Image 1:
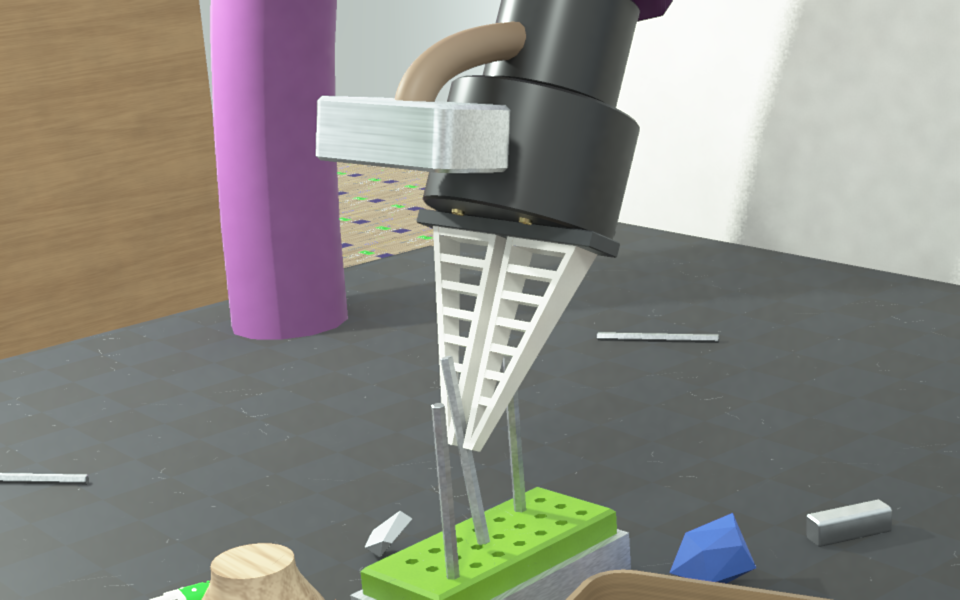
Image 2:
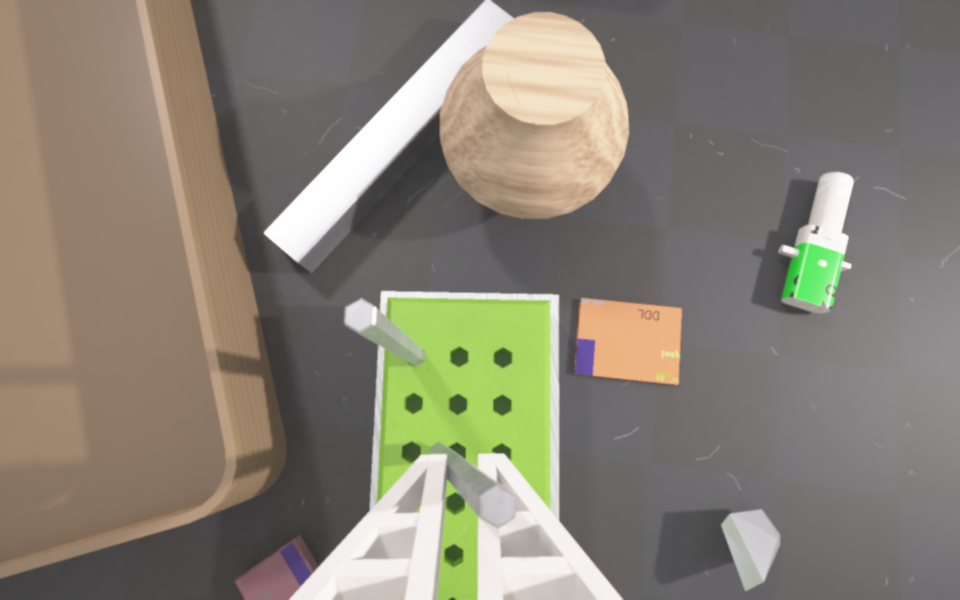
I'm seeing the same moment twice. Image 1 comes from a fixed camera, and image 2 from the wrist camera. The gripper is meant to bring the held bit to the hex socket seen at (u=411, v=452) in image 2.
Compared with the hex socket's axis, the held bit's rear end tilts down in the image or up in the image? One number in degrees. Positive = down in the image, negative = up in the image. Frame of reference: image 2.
+0.6
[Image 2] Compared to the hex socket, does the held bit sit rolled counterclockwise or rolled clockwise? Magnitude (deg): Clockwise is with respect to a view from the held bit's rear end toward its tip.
Counterclockwise, 2.1 deg
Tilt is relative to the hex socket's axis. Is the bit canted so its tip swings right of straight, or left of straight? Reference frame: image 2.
Left
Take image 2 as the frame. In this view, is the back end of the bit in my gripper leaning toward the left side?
No
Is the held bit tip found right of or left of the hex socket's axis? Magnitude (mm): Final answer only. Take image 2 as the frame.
Right, 6.9 mm
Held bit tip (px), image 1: (483,543)
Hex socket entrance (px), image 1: (498,554)
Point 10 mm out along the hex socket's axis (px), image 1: (496,529)
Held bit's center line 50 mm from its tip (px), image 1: (458,416)
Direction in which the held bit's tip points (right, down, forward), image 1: [0.19, 0.97, 0.14]
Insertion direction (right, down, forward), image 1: [0.08, 0.96, 0.27]
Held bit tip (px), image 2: (438,452)
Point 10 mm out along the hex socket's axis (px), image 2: (406,455)
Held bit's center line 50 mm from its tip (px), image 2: (469,480)
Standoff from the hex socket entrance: 2.9 mm
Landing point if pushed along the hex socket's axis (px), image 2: (439,451)
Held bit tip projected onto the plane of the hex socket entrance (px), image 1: (484,550)
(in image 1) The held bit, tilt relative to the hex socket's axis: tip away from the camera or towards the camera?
Towards
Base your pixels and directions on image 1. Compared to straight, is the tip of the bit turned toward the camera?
Yes
